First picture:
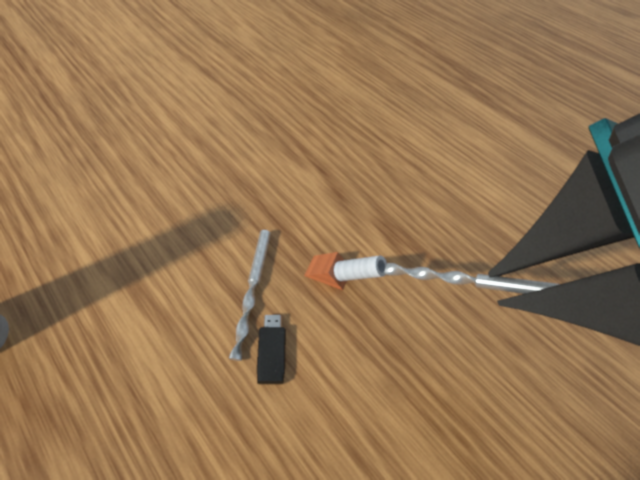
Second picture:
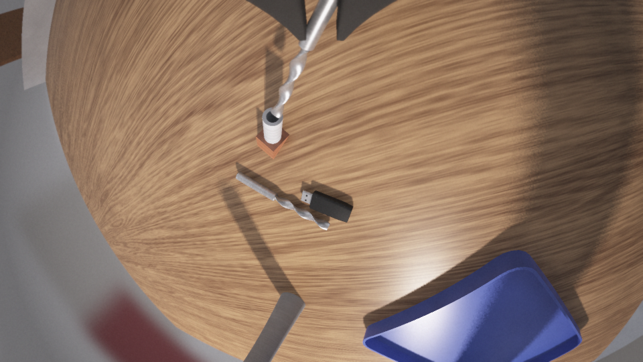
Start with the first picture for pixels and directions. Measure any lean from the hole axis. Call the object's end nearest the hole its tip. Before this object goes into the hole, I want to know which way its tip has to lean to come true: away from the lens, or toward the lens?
Away from the lens
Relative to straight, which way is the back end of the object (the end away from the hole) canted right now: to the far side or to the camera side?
Far side
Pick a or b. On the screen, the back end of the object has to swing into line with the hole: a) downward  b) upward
b
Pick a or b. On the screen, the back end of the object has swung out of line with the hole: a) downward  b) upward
a
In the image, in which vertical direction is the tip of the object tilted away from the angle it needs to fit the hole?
Up
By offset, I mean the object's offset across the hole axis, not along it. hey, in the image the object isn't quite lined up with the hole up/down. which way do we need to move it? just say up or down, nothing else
up
